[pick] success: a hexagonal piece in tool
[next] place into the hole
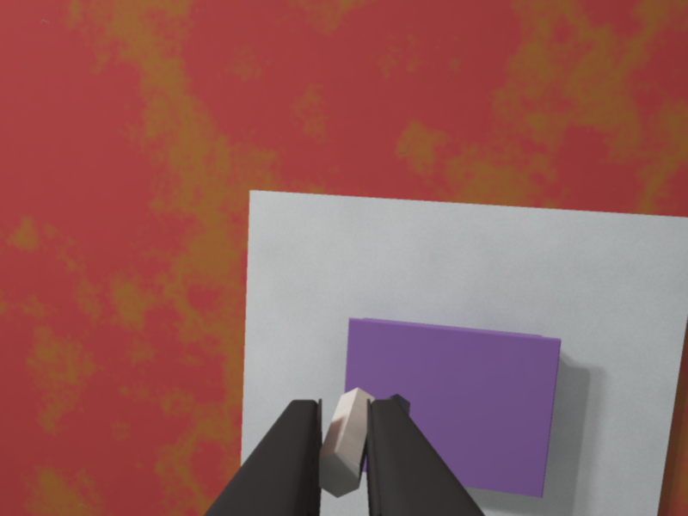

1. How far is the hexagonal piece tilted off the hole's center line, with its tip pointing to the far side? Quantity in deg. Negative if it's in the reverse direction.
-0.7

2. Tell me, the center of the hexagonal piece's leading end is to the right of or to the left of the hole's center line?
Left

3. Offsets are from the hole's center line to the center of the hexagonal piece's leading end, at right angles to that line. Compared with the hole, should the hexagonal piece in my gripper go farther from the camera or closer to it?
It should go farther from the camera.

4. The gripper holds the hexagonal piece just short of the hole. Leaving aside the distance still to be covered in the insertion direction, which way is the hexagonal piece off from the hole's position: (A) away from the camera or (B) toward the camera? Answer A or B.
B
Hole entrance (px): (396, 408)
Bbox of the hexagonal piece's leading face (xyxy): [341, 388, 374, 423]
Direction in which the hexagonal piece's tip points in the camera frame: [0.15, -0.15, 0.98]
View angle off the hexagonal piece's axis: 24.7°
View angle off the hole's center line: 23.3°
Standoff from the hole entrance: 43.9 mm
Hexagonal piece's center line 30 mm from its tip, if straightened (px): (333, 471)
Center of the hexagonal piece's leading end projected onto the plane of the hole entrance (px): (377, 351)
